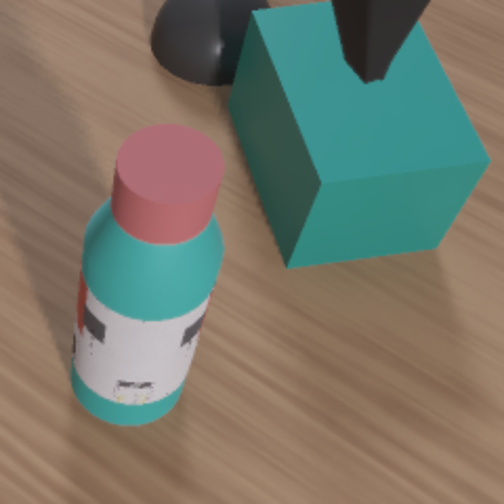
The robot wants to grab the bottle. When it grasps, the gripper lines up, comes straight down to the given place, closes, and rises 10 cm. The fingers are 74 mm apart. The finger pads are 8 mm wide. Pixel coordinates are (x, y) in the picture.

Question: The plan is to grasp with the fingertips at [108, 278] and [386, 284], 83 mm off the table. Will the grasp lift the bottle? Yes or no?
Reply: No
